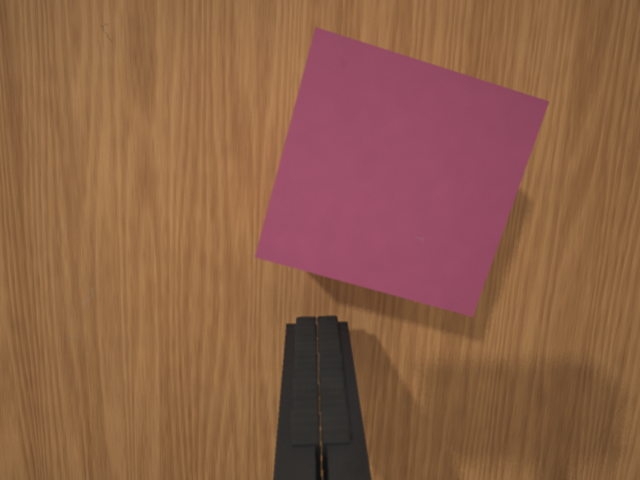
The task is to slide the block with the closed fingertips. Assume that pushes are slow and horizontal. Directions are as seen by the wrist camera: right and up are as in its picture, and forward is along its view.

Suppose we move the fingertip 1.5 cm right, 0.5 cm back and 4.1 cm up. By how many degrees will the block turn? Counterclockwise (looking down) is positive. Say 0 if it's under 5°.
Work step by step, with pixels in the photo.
The push goes from (317, 343) to (362, 230).
In the photo, it goes mostly up.
The center of mass is at (381, 184).
The push's line passes through the center of mass.
Pushing up, through the center of mass, slides it with almost no turn.
Answer: 0

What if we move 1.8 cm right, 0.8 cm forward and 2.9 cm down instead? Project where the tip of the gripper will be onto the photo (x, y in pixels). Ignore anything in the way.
(365, 411)
